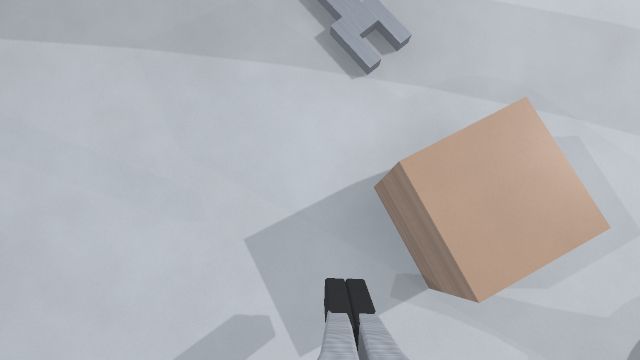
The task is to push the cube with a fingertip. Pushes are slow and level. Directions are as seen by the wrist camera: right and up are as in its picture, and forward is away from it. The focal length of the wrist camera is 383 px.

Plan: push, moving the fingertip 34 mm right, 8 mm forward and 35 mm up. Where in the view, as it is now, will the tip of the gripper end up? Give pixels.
(427, 200)

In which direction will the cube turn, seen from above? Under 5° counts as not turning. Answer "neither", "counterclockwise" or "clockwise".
clockwise

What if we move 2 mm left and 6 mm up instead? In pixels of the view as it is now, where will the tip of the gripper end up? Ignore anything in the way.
(340, 276)

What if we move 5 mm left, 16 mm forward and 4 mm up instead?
(330, 270)
